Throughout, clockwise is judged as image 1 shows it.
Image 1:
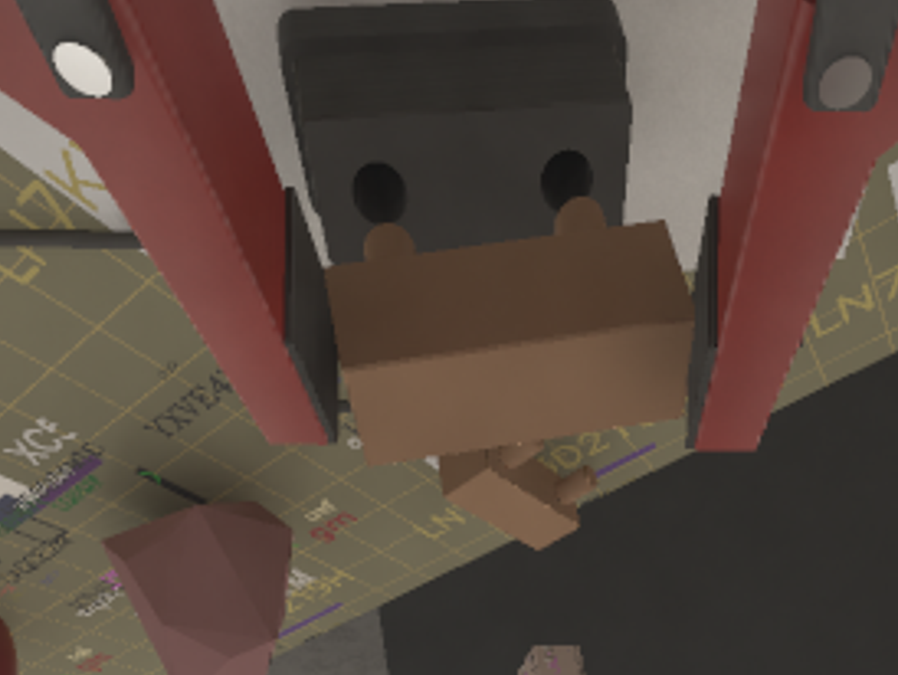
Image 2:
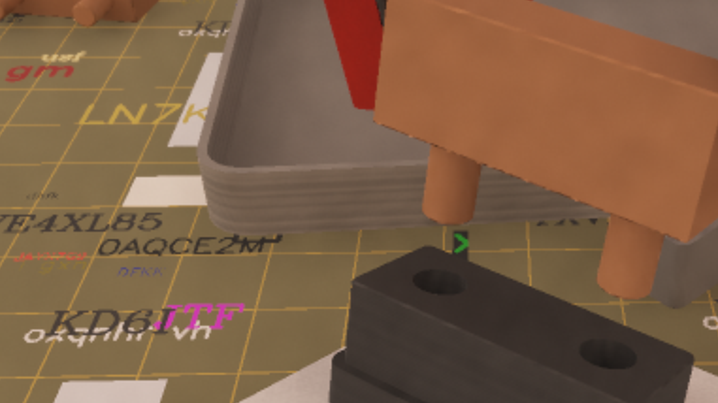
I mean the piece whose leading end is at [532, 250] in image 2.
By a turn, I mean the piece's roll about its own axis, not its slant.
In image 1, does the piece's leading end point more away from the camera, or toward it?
Away

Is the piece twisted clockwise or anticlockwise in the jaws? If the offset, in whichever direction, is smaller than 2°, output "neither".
neither
